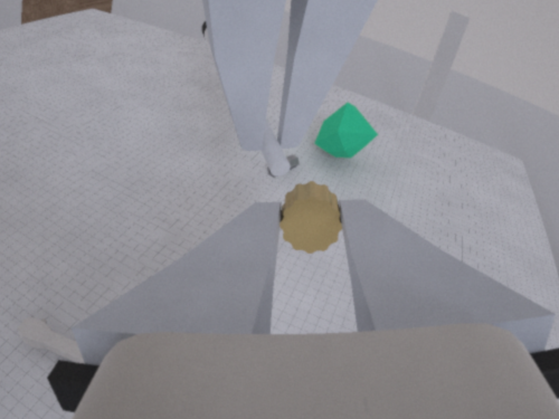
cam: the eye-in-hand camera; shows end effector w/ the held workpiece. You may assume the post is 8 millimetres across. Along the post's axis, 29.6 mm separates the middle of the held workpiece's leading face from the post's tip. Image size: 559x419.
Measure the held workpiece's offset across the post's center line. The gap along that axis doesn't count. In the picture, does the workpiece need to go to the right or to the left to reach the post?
It needs to go to the left.
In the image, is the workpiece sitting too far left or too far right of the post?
Right
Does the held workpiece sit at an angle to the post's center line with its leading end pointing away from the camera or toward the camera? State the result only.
away
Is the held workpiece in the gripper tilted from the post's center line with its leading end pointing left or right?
right
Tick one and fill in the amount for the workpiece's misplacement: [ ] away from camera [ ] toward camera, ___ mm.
Toward camera, 8 mm
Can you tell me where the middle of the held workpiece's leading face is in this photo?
(310, 208)
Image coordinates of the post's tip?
(280, 168)
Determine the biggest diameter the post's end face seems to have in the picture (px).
20
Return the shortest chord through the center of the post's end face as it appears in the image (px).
14
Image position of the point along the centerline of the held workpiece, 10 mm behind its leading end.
(311, 220)
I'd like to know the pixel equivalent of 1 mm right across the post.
2.5
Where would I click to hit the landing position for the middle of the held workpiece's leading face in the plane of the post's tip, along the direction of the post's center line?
(282, 152)
